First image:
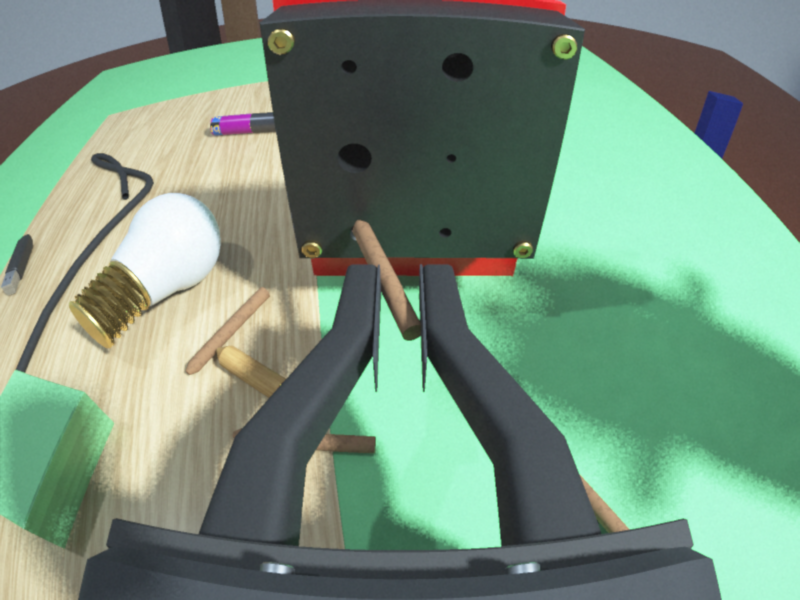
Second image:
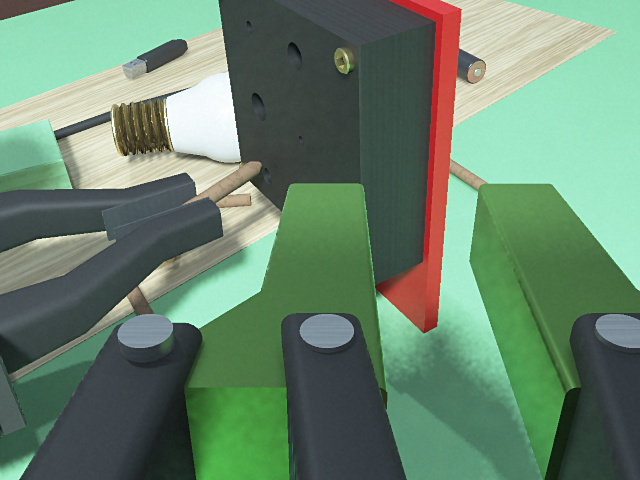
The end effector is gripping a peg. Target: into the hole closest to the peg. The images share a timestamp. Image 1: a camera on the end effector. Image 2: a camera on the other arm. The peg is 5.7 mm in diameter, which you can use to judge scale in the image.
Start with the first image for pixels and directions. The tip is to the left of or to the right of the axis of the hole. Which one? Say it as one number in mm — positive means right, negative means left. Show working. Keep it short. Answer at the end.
Tip at (358, 223), hole at (359, 232)
Gap along the axis ≈ 2.3 mm
Pushed straight in, it lands at (358, 219)
Its miss has a component of 2.5 px left
Scale that way ≈ 3.08 px/mm
Offset = 2.5 / 3.08 = 0.8 mm
Final answer: -0.8
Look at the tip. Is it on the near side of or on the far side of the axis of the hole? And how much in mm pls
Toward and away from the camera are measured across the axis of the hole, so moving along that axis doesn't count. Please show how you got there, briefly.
The first image: tip at (358, 223), hole at (359, 232)
The second image: tip at (259, 164), hole at (266, 175)
Let g be the gap along the axis, d the offset away from the first image's camera, and s the offset to the right in the first image
s ≈ -0.8 mm
In the first image it looks -2.9 mm out along the axis: 0.63 g + 0.77 d = -2.9
In the second image it looks 1.0 mm out along the axis: 0.93 g + 0.25 d - 0.26 s = 1.0
Solving: g = 2.4 mm, d = -5.7 mm
Final answer: 5.7 mm to the near side
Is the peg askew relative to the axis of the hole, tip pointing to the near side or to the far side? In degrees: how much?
5° to the far side
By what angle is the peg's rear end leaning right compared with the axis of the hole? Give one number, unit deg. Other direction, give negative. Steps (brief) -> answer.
Tip at (358, 223)
30 mm back along its center line: (389, 285)
If it were straight, that would be at (351, 292)
The difference has a component of 37.4 px right
At about 3.72 px/mm, that's 37.4 / 3.72 = 10.1 mm
Its rear end leans asin(10.1 / 30) = 20° that way, so its tip points left
Final answer: 20
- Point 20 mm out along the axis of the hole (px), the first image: (355, 275)
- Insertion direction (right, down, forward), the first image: [0.00, -0.74, 0.68]
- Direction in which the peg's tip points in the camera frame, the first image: [-0.34, -0.67, 0.65]
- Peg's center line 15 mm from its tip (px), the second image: (231, 183)
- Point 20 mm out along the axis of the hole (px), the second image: (217, 194)
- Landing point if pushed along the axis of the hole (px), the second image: (265, 162)
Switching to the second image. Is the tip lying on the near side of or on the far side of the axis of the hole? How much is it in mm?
3.3 mm to the near side
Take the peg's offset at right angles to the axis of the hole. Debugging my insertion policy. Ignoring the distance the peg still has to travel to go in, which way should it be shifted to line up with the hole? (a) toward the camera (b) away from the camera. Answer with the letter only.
b
